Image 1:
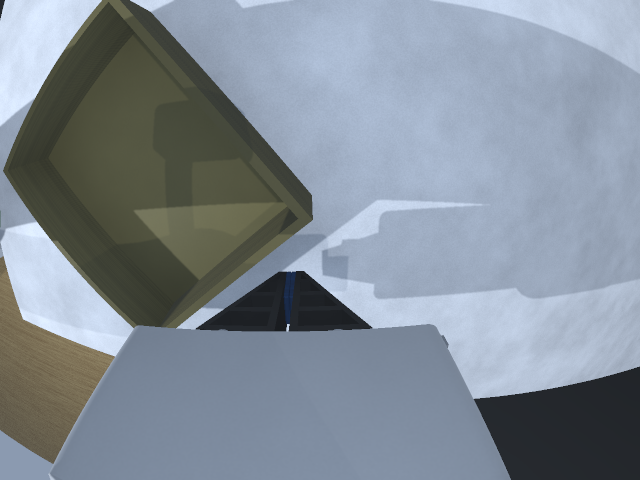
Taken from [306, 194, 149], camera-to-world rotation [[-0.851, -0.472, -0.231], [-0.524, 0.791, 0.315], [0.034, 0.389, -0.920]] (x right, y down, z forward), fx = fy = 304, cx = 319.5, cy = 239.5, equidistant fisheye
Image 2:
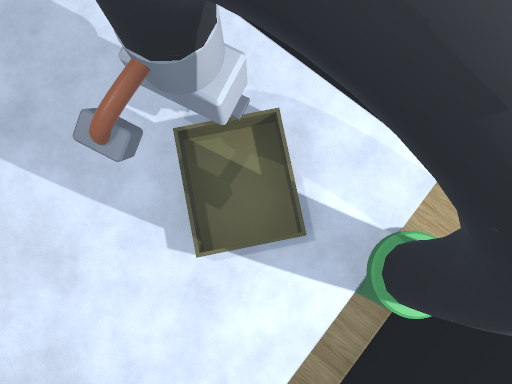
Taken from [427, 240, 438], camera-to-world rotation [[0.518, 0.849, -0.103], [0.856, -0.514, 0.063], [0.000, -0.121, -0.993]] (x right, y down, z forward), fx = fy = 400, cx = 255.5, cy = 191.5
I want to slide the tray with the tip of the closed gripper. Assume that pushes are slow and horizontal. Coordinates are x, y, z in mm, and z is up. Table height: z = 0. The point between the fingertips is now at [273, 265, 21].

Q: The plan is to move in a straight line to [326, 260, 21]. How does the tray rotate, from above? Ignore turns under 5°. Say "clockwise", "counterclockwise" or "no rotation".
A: no rotation

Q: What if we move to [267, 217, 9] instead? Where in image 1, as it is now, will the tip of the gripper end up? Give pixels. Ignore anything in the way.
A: [352, 203]

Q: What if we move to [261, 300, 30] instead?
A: [279, 349]

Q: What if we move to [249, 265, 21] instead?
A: [334, 305]

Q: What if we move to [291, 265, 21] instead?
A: [259, 267]
